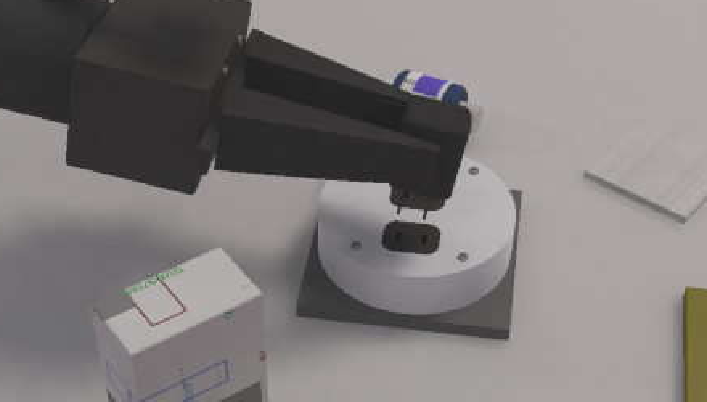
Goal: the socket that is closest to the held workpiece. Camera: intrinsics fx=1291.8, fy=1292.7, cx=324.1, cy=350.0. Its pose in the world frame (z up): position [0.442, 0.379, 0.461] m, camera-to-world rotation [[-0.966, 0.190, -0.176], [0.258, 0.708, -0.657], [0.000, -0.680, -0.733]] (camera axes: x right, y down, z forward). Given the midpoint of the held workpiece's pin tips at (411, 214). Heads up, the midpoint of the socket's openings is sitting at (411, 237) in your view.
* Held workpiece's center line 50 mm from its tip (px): (436, 124)
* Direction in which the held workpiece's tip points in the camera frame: [-0.19, 0.77, 0.61]
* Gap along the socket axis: 14.9 mm
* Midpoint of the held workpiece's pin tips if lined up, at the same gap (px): (412, 214)
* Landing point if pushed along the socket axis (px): (409, 237)
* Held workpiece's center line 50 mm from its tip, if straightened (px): (416, 131)

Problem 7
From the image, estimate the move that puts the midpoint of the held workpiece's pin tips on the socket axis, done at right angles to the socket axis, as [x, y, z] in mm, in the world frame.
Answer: [-0.7, 0.3, 0.0]

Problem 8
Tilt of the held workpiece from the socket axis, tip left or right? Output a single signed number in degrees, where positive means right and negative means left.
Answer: -10

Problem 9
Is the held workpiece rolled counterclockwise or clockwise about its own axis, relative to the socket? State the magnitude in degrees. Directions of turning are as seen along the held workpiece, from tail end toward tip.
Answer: 0°

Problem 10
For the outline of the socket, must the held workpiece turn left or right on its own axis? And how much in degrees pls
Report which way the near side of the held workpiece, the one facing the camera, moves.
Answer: 0°

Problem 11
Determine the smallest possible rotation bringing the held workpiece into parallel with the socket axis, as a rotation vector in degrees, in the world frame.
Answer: [-5, 13, 0]

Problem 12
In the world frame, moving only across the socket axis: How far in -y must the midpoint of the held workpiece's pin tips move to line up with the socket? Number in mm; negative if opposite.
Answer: -0.3

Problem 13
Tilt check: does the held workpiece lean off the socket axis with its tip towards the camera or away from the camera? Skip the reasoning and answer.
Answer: Towards

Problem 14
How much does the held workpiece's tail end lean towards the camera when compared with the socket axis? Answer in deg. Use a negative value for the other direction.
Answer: -9

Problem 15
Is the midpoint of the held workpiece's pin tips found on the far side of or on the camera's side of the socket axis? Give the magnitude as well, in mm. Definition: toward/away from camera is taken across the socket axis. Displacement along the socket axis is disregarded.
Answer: 0.0 mm
